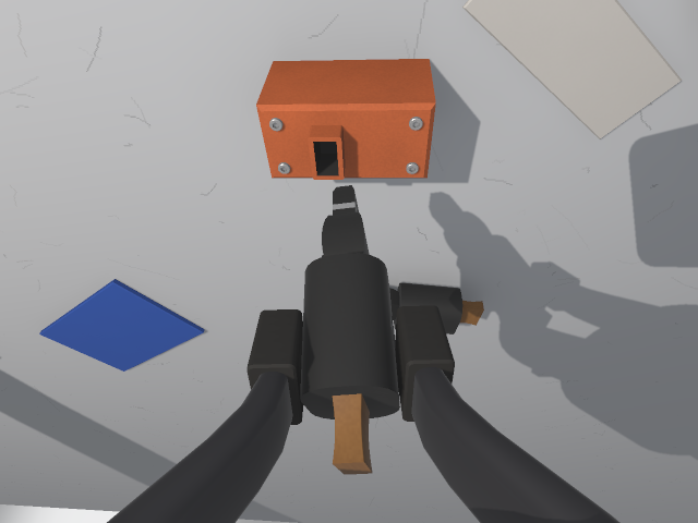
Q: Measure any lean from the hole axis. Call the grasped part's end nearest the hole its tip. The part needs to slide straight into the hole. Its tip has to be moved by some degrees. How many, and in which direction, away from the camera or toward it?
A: 7 degrees, away from the camera.
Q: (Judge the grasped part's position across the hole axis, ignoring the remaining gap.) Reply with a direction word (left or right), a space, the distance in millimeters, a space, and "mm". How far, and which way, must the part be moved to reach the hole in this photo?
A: left 7.3 mm
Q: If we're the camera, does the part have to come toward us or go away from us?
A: toward us
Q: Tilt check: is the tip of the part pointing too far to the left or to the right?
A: left
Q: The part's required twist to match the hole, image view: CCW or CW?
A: CW
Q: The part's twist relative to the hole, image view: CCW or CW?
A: CCW
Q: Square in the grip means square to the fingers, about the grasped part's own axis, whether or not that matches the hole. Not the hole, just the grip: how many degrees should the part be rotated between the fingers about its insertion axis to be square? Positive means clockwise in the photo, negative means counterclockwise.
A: 8°
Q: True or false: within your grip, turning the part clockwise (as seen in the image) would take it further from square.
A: False
